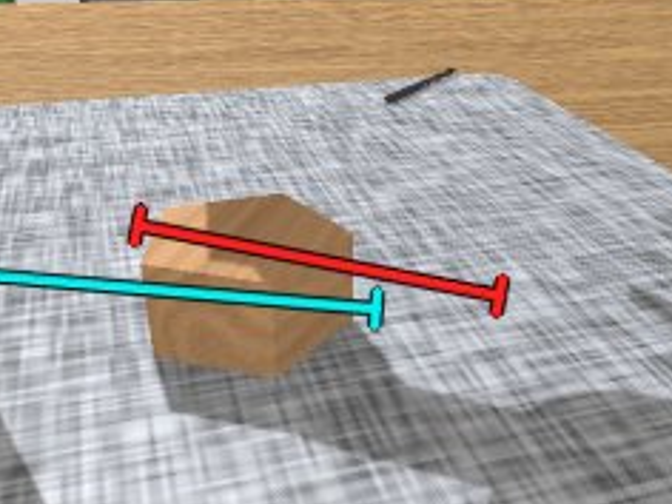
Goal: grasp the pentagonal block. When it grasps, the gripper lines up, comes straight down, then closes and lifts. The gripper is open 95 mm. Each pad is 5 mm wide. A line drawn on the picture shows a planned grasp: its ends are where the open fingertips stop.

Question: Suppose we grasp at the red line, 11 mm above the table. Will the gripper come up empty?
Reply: Yes
